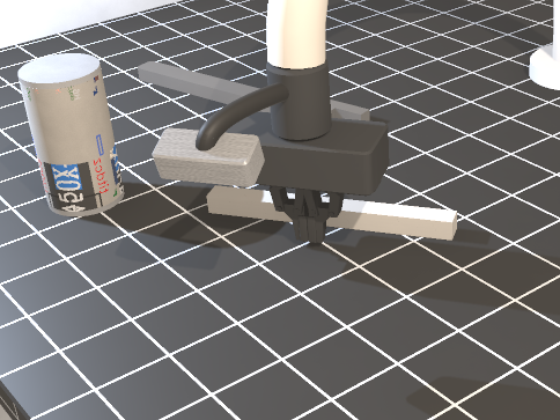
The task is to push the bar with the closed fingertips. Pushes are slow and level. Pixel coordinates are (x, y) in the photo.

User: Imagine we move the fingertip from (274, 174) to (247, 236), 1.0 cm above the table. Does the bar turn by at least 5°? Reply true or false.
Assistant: true
